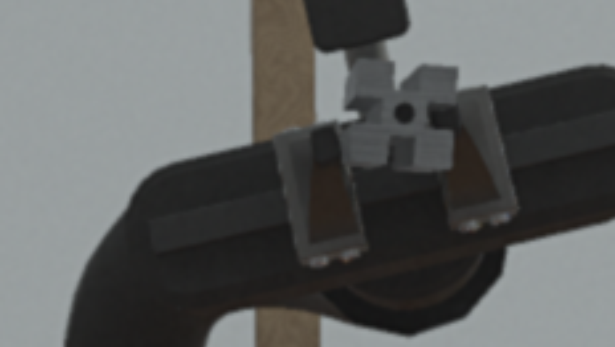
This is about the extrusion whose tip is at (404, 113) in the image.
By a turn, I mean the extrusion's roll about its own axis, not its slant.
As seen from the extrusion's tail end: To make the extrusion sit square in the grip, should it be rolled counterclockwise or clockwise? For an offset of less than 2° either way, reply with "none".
Clockwise

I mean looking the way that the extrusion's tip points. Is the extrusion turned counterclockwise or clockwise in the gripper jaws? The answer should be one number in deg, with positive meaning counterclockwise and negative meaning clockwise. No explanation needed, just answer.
17.8

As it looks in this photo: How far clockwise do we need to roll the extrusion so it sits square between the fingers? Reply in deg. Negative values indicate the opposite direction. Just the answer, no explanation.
-17.8

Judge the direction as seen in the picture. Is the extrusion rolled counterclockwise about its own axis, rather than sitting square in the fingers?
No
